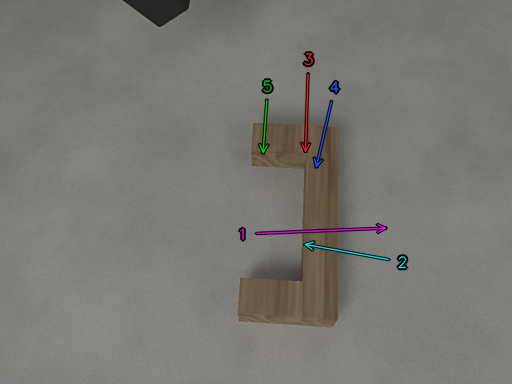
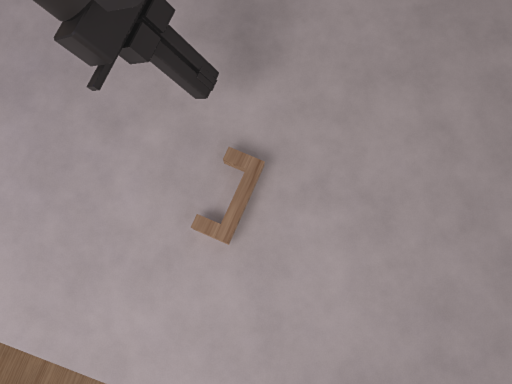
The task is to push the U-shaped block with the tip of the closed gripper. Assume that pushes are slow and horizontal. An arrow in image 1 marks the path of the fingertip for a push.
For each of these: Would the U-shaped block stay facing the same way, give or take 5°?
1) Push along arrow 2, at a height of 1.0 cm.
No.
